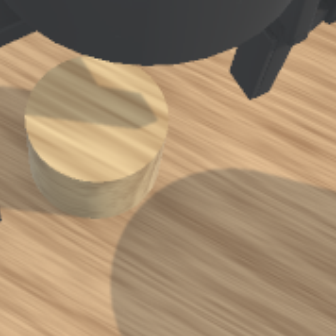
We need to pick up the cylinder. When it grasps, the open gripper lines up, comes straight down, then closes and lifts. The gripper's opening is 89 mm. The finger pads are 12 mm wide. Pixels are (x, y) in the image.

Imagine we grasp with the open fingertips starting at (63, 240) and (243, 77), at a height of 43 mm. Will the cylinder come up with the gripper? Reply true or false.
false
